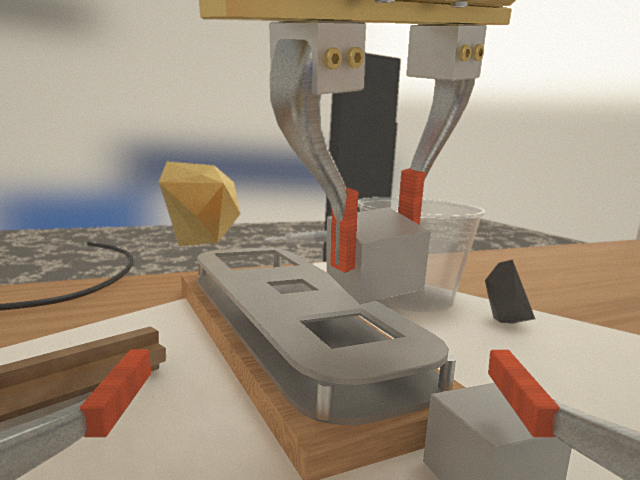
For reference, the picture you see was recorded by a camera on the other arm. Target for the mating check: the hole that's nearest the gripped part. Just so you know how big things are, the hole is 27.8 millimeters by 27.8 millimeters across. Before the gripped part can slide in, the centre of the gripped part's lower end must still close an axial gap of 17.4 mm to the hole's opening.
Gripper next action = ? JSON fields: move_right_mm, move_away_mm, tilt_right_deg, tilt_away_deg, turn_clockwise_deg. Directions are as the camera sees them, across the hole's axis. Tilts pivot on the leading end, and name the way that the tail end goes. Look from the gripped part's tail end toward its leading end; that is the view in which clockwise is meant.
{"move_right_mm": -8.4, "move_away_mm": -5.1, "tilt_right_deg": 1, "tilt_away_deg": 12, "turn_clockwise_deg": -2}

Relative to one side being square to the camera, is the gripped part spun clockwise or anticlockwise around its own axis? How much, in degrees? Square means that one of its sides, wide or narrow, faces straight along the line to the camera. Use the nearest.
Anticlockwise, 32°

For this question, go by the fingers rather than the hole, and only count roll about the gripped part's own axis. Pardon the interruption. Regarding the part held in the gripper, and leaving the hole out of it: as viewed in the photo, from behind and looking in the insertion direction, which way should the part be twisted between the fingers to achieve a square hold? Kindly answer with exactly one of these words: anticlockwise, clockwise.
anticlockwise

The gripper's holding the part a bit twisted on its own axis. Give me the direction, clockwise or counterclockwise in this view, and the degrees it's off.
Clockwise, 18°
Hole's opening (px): (347, 326)
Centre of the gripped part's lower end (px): (373, 280)
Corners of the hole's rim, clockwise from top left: (299, 318), (360, 310), (399, 335), (332, 346)
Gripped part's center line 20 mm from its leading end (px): (376, 232)
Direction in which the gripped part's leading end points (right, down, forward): [-0.01, 0.91, 0.42]
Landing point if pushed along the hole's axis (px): (370, 323)
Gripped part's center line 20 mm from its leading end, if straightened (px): (377, 229)
